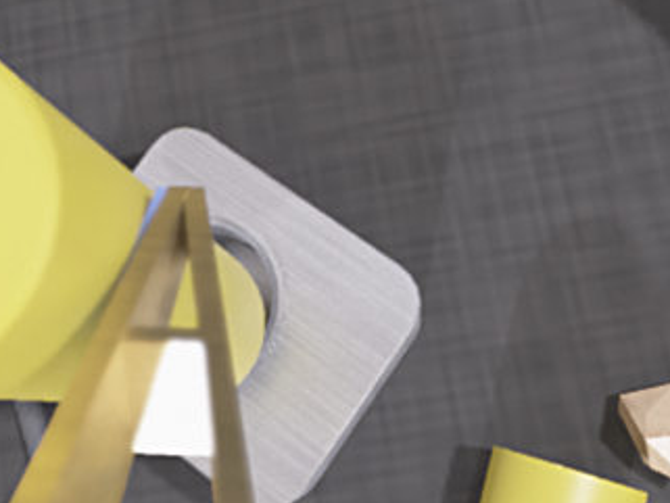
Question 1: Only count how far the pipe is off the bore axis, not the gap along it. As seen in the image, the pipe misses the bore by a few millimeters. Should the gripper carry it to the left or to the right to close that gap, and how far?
To the left, 0.9 mm
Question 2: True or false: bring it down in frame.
False
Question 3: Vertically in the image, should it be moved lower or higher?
Higher
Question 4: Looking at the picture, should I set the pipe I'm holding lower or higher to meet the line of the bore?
higher
